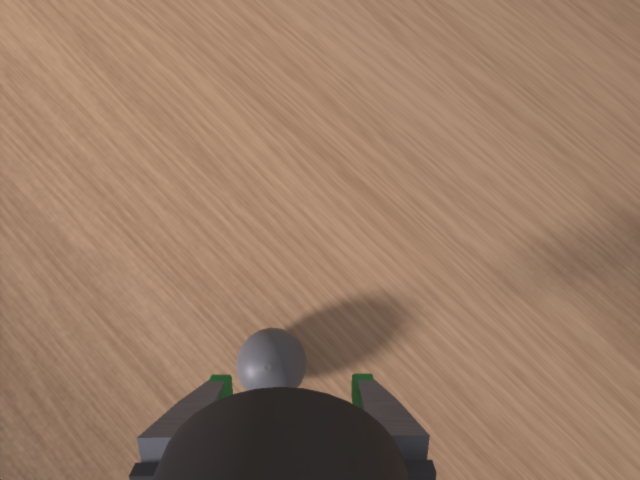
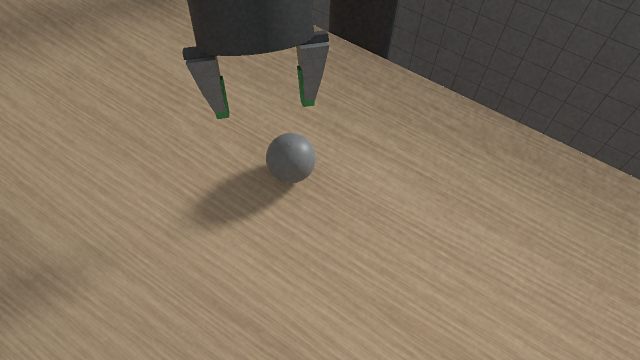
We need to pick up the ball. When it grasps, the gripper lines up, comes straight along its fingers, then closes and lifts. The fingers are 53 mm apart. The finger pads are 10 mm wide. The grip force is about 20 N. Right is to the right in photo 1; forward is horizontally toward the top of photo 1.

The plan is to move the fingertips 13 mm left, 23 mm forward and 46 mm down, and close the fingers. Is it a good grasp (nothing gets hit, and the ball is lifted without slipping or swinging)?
No.

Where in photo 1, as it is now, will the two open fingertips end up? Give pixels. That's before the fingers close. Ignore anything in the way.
(228, 330) and (320, 330)
